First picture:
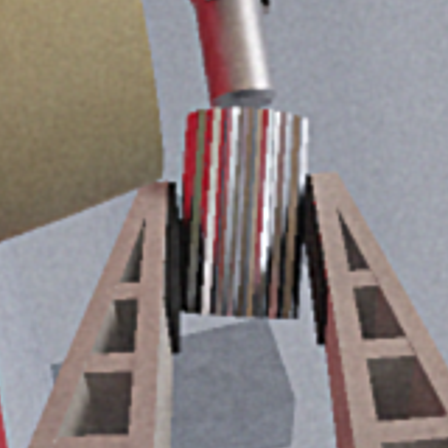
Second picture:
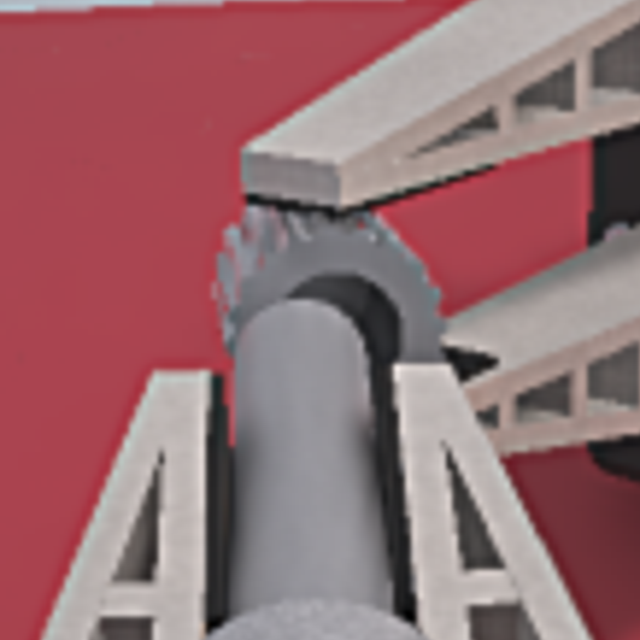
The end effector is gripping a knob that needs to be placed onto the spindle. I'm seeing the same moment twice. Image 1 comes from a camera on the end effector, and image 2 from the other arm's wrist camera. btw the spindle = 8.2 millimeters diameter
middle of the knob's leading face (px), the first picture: (248, 119)
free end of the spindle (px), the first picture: (244, 105)
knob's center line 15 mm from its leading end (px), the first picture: (241, 249)
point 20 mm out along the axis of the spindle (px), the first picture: (272, 271)
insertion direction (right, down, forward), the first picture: [-0.15, -0.98, 0.15]
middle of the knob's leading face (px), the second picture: (337, 337)
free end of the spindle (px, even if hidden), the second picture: (299, 355)
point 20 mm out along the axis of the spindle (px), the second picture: (294, 240)
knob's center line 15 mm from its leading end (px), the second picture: (316, 295)
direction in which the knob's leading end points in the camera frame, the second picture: [0.06, 0.25, -0.97]
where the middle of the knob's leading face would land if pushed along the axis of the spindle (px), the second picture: (338, 353)
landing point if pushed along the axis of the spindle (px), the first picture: (244, 99)
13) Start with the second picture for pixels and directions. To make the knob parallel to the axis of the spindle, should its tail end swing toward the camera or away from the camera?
toward
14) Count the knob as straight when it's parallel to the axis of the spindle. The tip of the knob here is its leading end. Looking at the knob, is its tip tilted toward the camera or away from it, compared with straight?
toward
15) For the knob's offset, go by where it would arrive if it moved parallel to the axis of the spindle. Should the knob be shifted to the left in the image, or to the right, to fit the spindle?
It should be shifted to the left.
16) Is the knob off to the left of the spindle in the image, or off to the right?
It's off to the right.
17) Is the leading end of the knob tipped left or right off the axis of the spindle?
right
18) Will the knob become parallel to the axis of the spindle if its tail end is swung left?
no
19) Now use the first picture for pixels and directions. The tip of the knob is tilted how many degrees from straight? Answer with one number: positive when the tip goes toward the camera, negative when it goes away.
+4°
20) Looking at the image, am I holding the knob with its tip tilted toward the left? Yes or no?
No
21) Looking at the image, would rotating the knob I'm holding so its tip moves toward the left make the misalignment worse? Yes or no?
No
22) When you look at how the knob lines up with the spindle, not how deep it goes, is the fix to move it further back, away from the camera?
Yes
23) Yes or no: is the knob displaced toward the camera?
Yes
